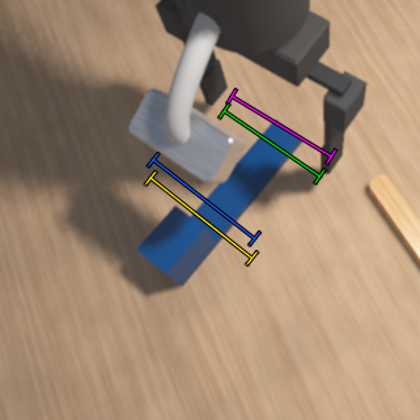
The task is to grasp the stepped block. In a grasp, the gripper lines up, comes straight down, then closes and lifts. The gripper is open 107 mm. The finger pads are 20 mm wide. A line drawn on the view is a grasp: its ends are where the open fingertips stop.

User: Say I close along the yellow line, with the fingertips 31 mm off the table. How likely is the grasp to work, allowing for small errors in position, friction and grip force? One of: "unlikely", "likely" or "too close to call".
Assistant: likely
